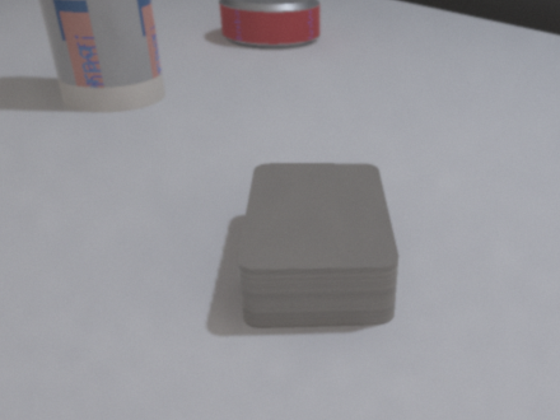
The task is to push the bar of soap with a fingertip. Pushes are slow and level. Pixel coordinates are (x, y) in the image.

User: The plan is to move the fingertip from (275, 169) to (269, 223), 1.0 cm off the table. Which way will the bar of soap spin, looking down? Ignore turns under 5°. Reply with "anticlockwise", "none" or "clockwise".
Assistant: anticlockwise

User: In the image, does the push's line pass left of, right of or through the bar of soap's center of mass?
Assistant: Left of it

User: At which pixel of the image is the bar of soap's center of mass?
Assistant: (318, 235)
